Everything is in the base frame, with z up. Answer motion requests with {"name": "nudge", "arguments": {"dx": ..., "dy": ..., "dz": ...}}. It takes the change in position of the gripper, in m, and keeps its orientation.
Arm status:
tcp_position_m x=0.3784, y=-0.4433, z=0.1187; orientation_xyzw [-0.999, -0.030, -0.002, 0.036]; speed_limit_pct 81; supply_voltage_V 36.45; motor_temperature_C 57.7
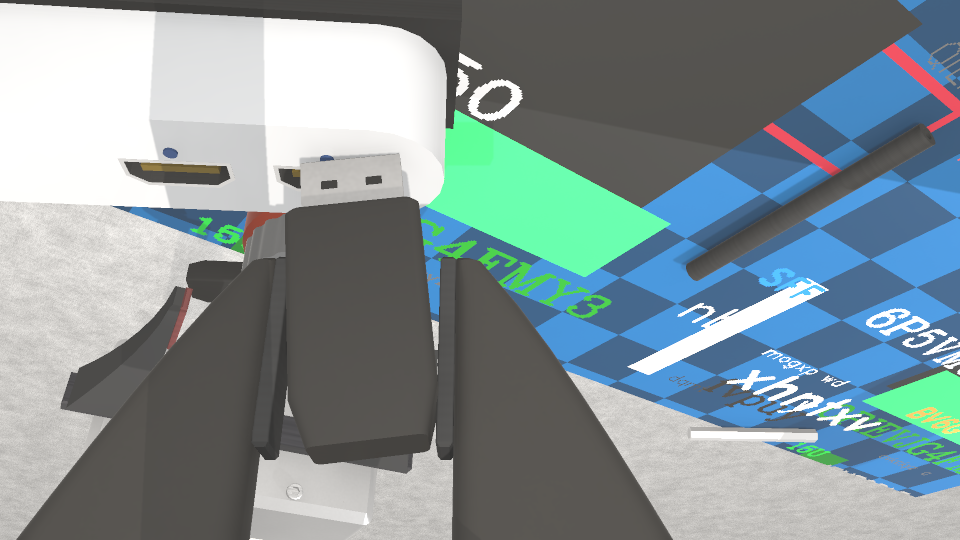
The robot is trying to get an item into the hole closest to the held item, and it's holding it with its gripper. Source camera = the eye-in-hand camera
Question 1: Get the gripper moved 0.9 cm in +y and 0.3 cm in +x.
{"name": "nudge", "arguments": {"dx": 0.0030, "dy": 0.0090, "dz": 0.0000}}
